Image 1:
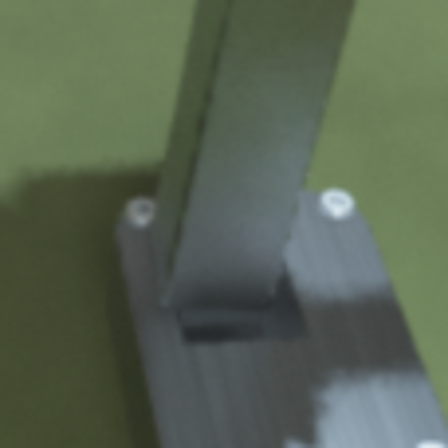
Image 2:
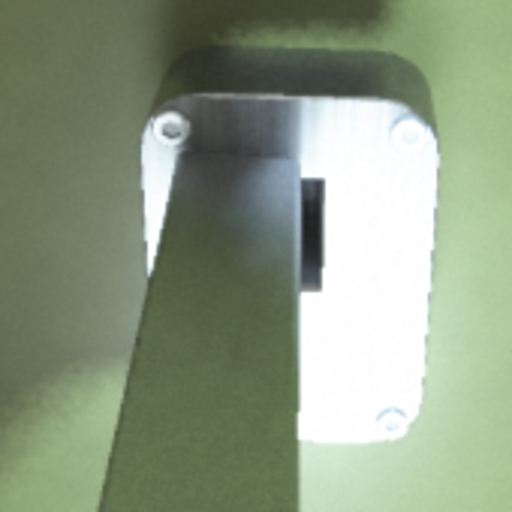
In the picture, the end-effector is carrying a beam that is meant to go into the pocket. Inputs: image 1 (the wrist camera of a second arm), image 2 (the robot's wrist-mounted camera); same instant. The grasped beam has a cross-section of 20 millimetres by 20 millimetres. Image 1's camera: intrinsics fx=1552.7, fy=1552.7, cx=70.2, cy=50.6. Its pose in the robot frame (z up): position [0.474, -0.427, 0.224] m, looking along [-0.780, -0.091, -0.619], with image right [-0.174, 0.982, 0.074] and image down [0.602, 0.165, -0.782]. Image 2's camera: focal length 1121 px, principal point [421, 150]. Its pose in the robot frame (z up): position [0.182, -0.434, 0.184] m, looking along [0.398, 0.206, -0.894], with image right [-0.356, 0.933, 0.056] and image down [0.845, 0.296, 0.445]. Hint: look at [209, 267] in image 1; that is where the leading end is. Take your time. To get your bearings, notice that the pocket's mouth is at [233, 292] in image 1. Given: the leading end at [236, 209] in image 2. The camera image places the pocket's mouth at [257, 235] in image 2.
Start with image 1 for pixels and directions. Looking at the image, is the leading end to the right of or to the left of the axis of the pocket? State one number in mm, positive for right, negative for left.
-5.1
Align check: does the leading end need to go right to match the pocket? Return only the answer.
yes
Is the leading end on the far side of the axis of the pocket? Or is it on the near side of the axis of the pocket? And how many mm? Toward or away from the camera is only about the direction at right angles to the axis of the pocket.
4.1 mm to the far side
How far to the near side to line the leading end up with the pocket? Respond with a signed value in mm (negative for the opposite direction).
4.1
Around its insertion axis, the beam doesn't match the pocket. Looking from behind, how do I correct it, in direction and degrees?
Counter-clockwise by 4°
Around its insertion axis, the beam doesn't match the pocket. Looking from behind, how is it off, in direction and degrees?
Clockwise by 4°
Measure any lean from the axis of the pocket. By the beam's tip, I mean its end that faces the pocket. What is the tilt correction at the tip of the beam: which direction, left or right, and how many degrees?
Right, 2°
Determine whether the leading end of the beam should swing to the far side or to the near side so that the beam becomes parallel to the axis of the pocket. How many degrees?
1° to the far side
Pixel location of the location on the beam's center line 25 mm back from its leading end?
[233, 165]
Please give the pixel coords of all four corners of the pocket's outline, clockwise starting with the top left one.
[167, 253], [275, 248], [303, 333], [188, 339]
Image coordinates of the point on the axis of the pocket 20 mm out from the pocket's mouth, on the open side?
[249, 212]
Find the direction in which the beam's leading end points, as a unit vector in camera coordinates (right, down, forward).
[-0.11, 0.78, 0.62]
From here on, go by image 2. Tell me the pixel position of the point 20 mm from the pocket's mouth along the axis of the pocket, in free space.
[247, 303]
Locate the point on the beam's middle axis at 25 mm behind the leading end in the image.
[226, 294]
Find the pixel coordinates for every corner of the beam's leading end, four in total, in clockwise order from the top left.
[176, 150], [302, 160], [291, 264], [171, 257]
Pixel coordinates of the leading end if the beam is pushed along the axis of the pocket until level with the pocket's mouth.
[236, 206]
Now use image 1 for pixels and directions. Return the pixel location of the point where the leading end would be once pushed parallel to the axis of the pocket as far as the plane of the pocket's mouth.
[208, 270]
